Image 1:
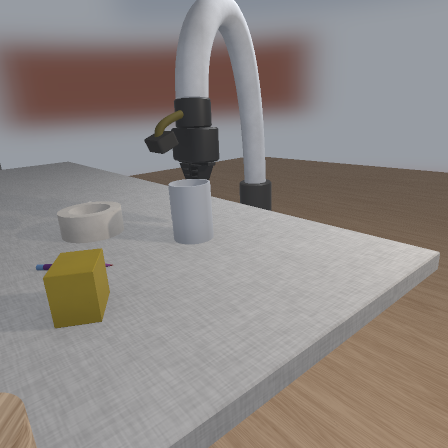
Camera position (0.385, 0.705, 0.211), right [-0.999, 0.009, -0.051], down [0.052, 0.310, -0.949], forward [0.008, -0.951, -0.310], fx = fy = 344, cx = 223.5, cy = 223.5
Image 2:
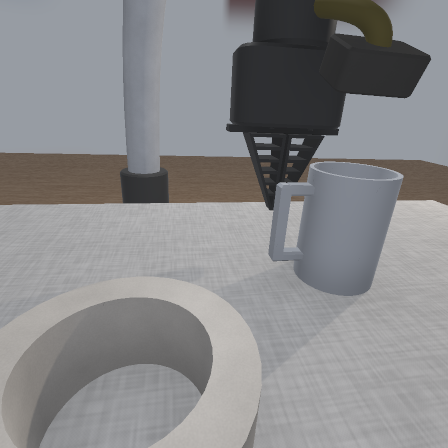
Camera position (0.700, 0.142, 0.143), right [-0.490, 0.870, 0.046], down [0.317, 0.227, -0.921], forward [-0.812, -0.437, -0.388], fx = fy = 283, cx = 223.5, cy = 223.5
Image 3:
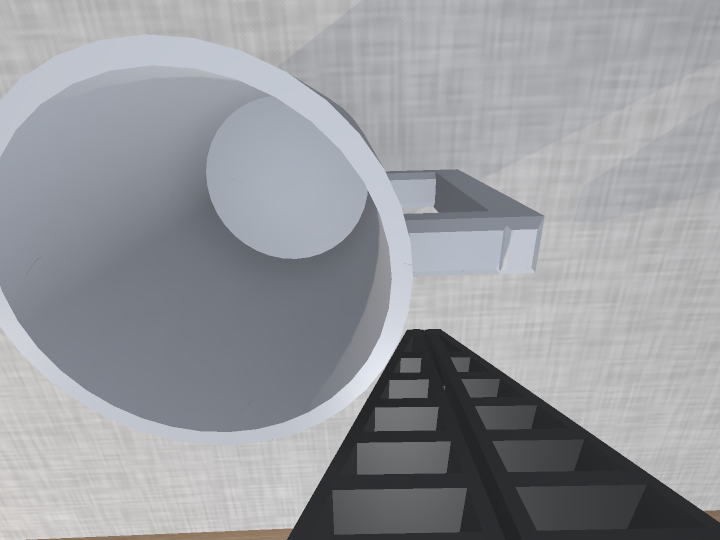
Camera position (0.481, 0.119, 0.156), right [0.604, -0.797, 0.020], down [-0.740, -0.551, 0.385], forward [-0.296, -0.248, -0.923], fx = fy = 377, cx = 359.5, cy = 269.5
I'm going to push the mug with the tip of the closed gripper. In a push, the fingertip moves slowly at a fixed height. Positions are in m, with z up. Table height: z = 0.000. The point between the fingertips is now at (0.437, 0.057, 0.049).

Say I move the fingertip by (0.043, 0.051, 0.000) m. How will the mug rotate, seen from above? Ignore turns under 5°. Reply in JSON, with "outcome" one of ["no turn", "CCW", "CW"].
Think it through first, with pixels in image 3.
The push goes from (422, 346) to (384, 143).
In image 3, it goes mostly up.
The center of mass is at (288, 206). Projected to the push's height, it's at (286, 210).
The push's line passes right of the center of mass.
Pushing up, right of the center of mass, turns it counterclockwise.
Answer: {"outcome": "CCW"}
